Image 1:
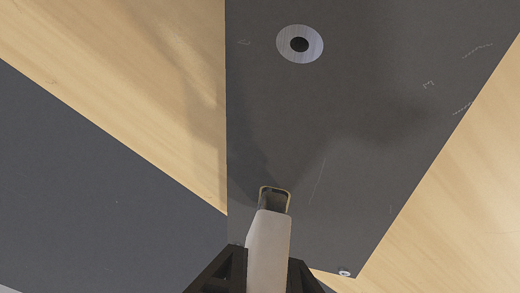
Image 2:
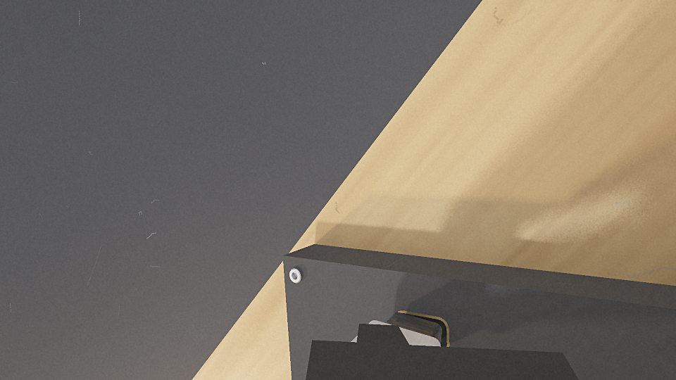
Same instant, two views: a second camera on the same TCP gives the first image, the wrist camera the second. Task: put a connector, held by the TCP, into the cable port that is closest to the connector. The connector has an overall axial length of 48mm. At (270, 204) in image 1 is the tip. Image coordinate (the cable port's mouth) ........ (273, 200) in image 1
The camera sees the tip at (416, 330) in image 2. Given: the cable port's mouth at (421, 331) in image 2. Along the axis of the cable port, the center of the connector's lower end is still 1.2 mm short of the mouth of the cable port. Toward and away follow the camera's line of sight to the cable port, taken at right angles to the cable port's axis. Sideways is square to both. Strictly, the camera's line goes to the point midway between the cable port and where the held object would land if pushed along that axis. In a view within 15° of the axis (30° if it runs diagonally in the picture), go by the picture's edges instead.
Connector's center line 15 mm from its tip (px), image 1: (265, 244)
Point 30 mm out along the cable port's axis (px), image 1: (252, 290)
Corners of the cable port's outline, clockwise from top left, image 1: (262, 185), (289, 191), (284, 214), (259, 208)
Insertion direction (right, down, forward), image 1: [0.22, -0.77, 0.59]
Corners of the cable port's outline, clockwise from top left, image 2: (396, 311), (446, 320), (447, 352), (397, 341)
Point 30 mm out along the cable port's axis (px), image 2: (359, 379)
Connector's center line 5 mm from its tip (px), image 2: (409, 339)
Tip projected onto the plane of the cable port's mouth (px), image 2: (418, 328)
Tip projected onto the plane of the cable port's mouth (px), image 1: (271, 201)

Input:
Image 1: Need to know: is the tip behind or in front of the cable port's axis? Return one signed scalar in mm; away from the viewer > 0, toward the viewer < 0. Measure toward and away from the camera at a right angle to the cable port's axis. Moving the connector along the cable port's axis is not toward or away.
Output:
0.9

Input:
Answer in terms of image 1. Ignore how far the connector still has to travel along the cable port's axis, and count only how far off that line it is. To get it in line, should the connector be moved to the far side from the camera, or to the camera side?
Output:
To the camera side, 0.9 mm.

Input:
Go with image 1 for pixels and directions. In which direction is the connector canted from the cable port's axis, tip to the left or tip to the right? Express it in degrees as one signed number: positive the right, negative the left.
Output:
-5

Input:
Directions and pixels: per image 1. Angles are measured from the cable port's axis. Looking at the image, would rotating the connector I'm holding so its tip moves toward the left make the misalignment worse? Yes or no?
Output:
Yes

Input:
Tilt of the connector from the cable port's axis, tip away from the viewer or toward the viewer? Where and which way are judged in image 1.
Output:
Away

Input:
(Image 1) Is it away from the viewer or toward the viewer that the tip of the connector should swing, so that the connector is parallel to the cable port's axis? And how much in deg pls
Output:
7 deg toward

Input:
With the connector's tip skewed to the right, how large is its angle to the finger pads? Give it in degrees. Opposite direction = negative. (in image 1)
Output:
0

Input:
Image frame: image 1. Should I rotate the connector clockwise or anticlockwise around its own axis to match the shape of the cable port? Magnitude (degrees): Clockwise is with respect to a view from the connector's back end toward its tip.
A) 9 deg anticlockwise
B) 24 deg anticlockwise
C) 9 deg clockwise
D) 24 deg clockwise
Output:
A

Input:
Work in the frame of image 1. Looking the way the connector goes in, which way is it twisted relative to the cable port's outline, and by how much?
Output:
Clockwise, 9°

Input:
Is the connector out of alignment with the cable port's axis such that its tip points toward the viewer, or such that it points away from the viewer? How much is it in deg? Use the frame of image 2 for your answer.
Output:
1 deg away

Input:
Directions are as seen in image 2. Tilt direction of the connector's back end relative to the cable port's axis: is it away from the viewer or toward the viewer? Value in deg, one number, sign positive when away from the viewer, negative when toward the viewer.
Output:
-1
